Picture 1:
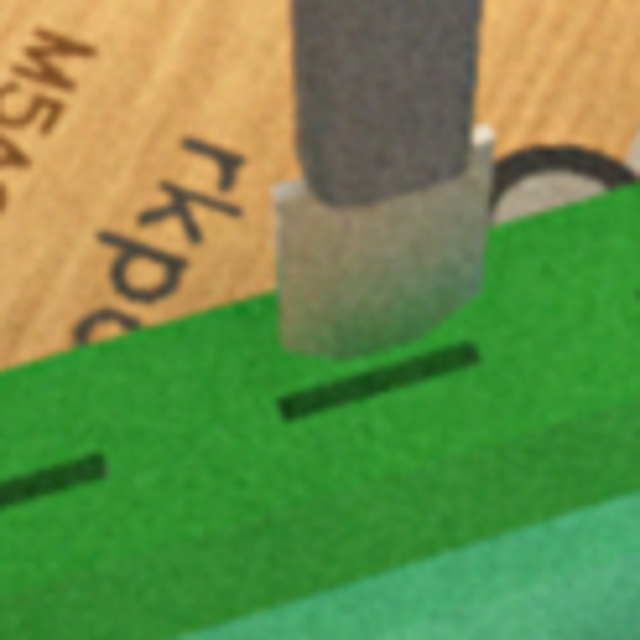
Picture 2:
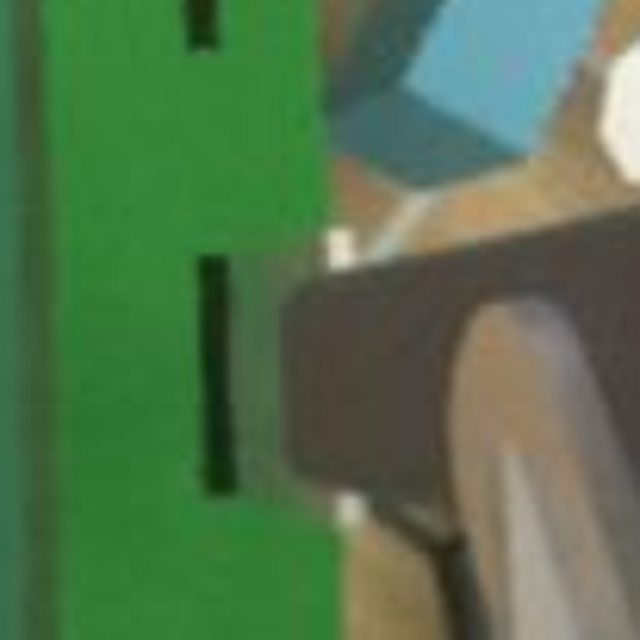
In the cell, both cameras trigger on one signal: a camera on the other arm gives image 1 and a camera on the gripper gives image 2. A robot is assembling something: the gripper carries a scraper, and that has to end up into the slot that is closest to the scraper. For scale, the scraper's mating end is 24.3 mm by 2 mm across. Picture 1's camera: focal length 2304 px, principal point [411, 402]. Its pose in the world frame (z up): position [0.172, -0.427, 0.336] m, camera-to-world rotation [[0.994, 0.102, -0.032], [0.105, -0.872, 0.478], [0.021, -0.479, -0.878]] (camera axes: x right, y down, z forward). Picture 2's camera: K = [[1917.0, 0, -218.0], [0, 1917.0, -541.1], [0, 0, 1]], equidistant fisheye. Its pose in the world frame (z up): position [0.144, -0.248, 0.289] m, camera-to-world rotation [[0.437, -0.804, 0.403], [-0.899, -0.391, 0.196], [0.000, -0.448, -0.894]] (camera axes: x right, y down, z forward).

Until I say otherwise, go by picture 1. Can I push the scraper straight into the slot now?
Yes. It's lined up and straight, so slide it straight in.
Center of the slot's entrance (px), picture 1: [379, 380]
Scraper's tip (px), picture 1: [380, 348]
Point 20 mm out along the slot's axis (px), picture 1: [381, 296]
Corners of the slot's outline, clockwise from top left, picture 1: [274, 398], [473, 339], [483, 362], [284, 423]
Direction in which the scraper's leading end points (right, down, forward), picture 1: [-0.02, 0.48, 0.88]
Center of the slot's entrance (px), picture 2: [217, 376]
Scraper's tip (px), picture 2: [235, 376]
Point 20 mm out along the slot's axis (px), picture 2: [264, 377]
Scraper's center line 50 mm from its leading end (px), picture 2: [386, 378]
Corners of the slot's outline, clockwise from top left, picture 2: [196, 255], [230, 253], [238, 496], [203, 499]
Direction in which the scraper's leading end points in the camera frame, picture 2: [0.00, 0.45, 0.89]
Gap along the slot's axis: 8.1 mm
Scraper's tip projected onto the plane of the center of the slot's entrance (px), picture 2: [217, 376]
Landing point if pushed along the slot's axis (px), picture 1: [379, 380]
